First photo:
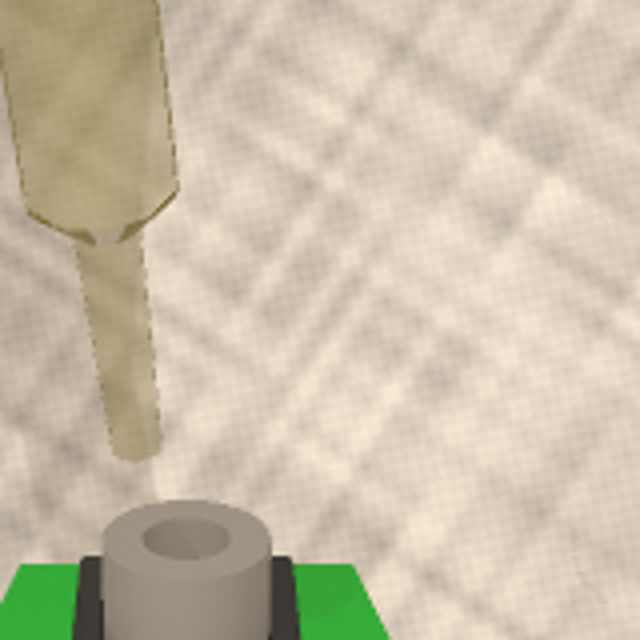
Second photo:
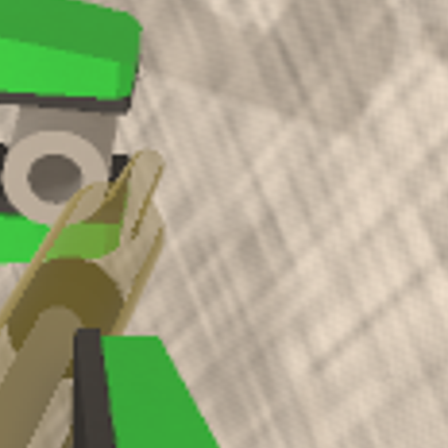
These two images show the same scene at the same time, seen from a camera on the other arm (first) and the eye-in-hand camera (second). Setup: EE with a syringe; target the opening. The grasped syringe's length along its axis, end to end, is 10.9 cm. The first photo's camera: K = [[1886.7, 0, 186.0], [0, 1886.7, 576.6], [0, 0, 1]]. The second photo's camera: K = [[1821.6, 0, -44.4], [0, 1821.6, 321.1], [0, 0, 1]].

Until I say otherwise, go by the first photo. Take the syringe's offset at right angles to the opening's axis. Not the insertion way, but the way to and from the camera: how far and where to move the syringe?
11.5 mm closer to the camera
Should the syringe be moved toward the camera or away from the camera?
toward the camera
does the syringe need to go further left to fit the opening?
no
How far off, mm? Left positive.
4.0 mm
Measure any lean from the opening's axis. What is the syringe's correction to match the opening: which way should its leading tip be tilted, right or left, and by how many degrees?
Left, 6 degrees
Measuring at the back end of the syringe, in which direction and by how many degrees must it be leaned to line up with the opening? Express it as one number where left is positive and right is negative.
-6°
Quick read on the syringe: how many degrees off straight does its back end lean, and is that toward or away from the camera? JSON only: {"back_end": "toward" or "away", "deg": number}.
{"back_end": "toward", "deg": 7}
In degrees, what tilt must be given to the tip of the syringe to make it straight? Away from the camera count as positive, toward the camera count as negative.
-7°
